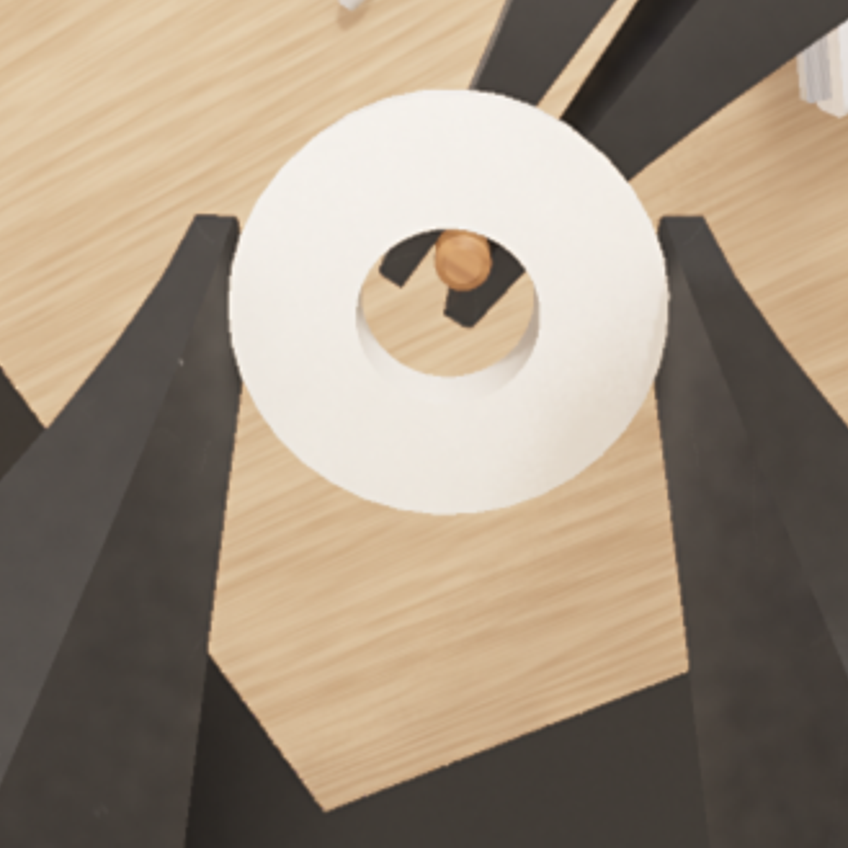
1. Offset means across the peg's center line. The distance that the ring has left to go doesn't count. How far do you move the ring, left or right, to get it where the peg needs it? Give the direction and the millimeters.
2 mm right
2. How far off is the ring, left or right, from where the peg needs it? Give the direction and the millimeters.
2 mm left
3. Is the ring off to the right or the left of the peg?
It's off to the left.
